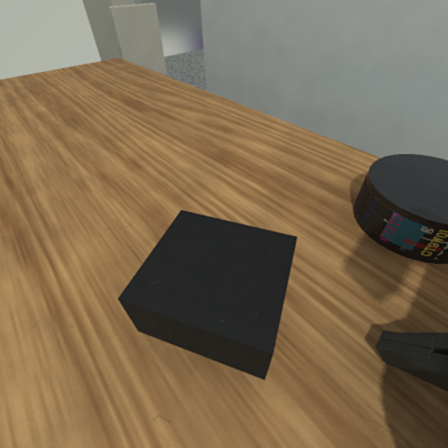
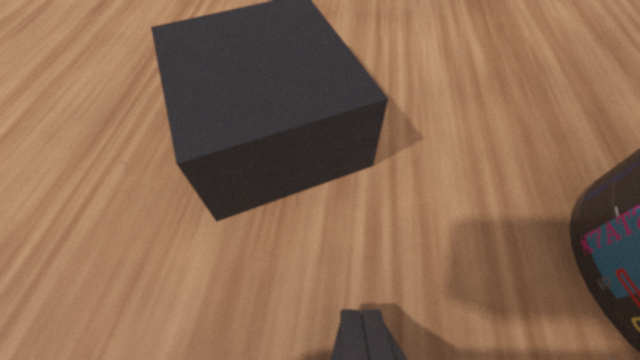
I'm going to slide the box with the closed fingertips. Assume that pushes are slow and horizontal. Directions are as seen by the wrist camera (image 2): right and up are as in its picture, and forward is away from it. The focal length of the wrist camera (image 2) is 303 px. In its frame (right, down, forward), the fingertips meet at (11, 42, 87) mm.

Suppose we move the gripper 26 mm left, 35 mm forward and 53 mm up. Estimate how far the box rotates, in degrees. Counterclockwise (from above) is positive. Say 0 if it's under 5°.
0

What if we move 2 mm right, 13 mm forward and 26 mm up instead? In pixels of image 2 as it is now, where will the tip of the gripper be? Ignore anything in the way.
(361, 229)

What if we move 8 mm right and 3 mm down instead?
(389, 338)
